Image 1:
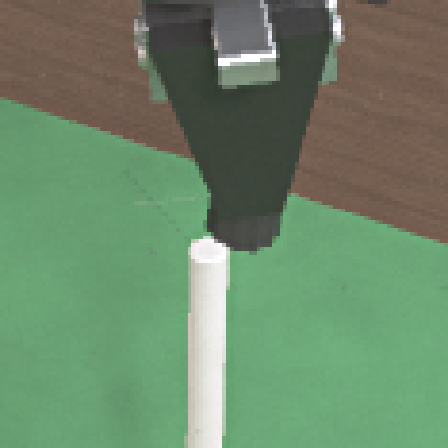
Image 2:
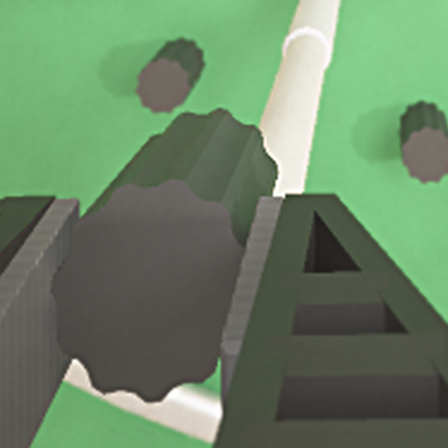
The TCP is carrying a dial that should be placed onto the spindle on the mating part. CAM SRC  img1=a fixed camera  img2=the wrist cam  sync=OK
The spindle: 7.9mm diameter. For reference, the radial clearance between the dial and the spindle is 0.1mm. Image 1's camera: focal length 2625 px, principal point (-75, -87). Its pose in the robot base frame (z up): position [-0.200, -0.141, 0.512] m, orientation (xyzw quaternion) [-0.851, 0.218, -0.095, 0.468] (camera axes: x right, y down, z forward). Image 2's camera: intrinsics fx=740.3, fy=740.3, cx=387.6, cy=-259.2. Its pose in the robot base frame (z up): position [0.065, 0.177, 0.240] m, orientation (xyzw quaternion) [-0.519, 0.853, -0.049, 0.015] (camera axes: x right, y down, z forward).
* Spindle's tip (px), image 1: (208, 248)
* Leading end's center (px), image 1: (241, 227)
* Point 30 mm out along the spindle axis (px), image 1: (211, 131)
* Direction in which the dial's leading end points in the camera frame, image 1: [-0.07, 0.83, 0.56]
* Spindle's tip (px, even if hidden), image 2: (253, 255)
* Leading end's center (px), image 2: (205, 186)
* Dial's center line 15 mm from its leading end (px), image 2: (169, 254)
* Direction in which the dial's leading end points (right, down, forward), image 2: [-0.04, 0.21, 0.98]
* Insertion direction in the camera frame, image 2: [-0.03, 0.10, 0.99]
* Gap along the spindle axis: 1.0 mm
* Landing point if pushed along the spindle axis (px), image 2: (207, 182)
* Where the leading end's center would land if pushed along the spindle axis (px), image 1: (241, 231)
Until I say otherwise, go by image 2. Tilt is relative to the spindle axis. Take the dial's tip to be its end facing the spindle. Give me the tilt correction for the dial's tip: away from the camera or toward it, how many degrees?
Toward the camera, 6°
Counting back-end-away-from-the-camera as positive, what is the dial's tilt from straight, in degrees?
-6 degrees
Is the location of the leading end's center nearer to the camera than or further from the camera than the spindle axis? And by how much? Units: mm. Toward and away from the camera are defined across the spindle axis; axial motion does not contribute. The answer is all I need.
5.3 mm nearer
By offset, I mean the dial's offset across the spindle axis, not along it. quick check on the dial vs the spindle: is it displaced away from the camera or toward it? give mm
toward the camera, 5.3 mm
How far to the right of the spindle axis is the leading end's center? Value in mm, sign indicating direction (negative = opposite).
-7.0
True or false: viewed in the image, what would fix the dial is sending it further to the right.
True
